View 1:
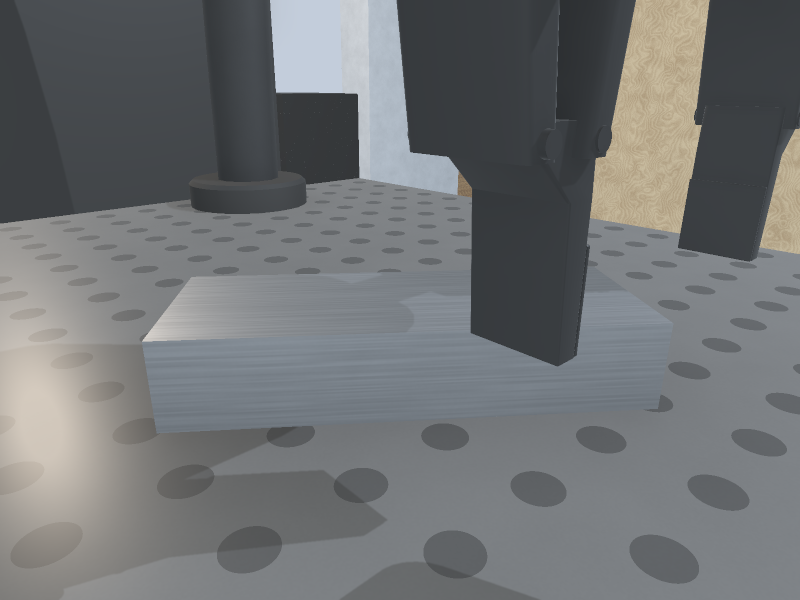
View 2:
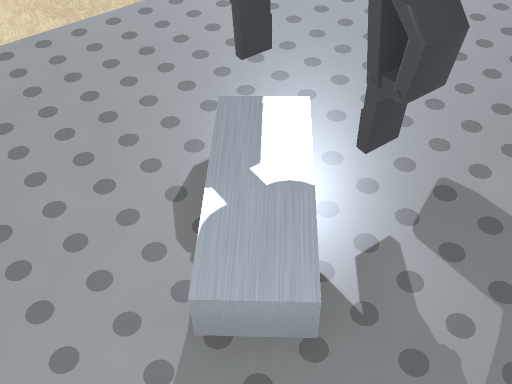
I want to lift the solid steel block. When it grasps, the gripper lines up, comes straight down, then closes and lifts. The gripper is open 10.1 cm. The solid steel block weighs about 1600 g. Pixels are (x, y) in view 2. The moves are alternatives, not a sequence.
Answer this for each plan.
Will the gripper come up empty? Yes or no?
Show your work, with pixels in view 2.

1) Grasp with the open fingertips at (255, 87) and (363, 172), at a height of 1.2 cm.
Way in: clear.
The fingers overlap it by 1.5 cm from their tips.
They meet a corner or a slope.
That's too steep for friction to hold.
Answer: Yes

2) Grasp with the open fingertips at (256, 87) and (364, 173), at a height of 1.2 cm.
Way in: clear.
The fingers overlap it by 1.5 cm from their tips.
They meet a corner or a slope.
That's too steep for friction to hold.
Answer: Yes
